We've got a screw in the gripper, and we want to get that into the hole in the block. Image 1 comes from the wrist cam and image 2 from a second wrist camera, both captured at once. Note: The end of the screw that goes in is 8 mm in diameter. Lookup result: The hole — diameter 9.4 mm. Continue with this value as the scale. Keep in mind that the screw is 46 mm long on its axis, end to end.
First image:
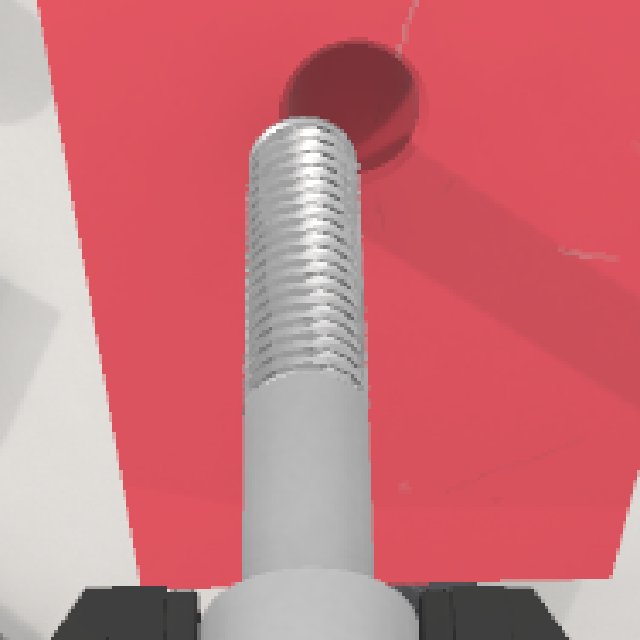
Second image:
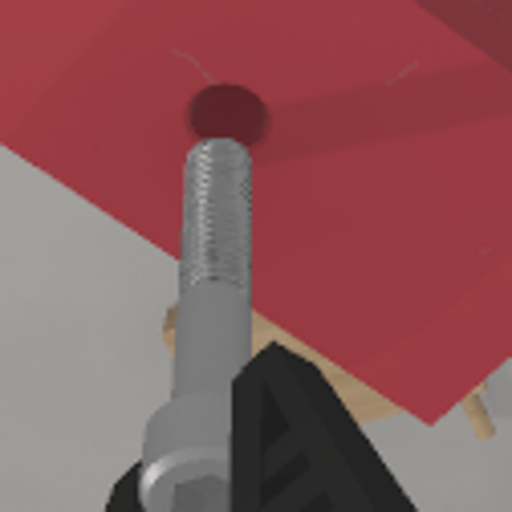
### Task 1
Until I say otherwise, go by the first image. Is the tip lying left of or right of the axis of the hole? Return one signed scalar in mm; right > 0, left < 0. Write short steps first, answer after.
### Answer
Tip at (302, 163), hole at (353, 116)
Gap along the axis ≈ 2.8 mm
Pushed straight in, it lands at (302, 141)
Its miss has a component of 52.0 px left
Scale that way ≈ 14.0 px/mm
Offset = 52.0 / 14.0 = 3.7 mm
Answer: -3.7

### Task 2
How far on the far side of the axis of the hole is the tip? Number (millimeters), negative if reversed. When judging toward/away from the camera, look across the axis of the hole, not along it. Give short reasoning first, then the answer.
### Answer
The first image: tip at (302, 163), hole at (353, 116)
The second image: tip at (219, 161), hole at (228, 120)
Let g be the gap along the axis, d the offset away from the first image's camera, and s the offset to the right in the first image
s ≈ -3.7 mm
In the first image it looks 2.7 mm out along the axis: 0.48 g + 0.87 d + 0.03 s = 2.7
In the second image it looks -0.1 mm across the axis (right is positive): 0.91 d + 0.42 s = -0.1
Solving: g = 3.0 mm, d = 1.6 mm
Answer: 1.6

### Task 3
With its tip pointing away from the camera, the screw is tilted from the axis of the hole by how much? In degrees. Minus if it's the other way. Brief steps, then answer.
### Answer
If it were straight, the screw would be seen about 31° from end-on
It's seen about 38° from end-on
Its tail end leans 38 - 31 = 7° farther from the camera, so its tip points closer to the camera
Answer: -7
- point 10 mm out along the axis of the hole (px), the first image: (358, 196)
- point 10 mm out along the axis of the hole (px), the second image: (218, 170)
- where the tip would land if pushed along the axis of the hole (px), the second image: (222, 147)
